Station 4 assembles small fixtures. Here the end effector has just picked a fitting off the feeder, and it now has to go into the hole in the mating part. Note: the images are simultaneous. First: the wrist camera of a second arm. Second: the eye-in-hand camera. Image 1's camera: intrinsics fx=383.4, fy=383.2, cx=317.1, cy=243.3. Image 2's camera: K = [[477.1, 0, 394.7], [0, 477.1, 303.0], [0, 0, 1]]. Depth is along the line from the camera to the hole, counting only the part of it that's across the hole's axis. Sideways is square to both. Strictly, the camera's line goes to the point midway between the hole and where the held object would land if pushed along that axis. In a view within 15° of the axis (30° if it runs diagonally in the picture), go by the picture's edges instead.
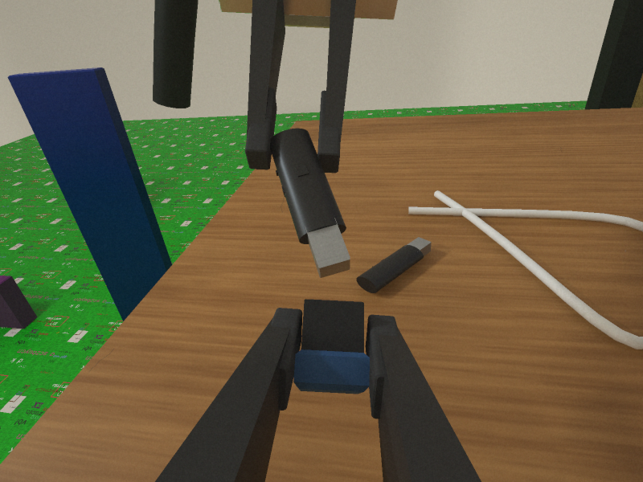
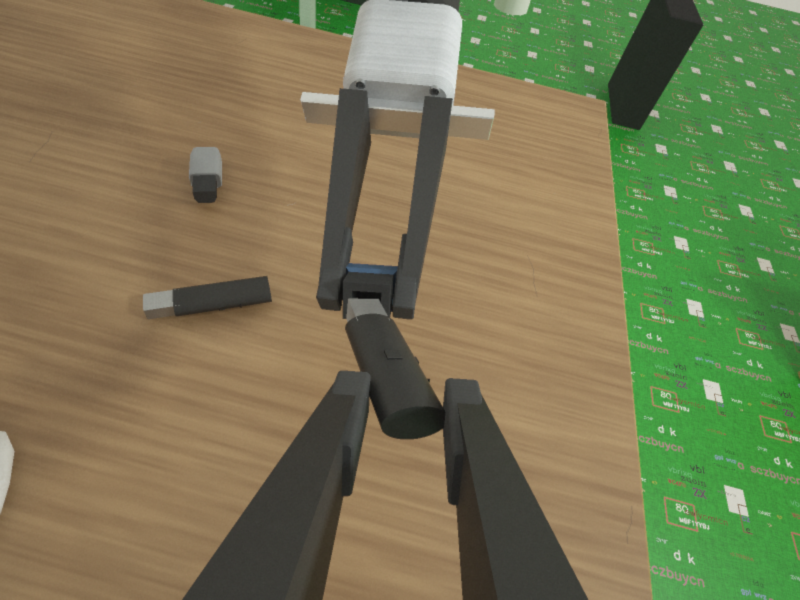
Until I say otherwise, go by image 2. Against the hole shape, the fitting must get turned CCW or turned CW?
CCW

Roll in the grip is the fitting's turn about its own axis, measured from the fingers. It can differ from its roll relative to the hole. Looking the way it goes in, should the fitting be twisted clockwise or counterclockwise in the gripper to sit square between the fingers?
It should be twisted counterclockwise in the gripper.

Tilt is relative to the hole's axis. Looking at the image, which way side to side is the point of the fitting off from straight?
Left

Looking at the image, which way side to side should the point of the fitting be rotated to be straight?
Right

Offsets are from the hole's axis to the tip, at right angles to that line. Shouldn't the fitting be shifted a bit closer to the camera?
No

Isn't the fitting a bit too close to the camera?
Yes

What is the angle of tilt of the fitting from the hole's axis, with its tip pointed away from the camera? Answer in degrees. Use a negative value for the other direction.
-2

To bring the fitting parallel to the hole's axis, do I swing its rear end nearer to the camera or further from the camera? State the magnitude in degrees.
Nearer, 2°
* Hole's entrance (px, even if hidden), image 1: (332, 306)
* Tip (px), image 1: (335, 268)
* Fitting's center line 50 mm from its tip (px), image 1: (297, 163)
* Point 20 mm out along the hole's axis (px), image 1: (334, 250)
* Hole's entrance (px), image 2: (366, 301)
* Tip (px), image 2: (361, 308)
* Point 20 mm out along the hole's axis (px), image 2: (359, 318)
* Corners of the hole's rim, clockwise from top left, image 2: (352, 290), (381, 292), (380, 313), (351, 311)
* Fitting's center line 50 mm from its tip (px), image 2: (399, 388)
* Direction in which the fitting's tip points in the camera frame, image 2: [-0.26, -0.43, 0.86]
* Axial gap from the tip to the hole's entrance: 13 mm
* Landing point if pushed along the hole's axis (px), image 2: (365, 298)
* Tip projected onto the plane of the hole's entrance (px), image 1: (333, 305)

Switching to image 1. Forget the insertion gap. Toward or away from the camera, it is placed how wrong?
Too much toward the camera

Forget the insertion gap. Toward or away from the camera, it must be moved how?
Away from the camera
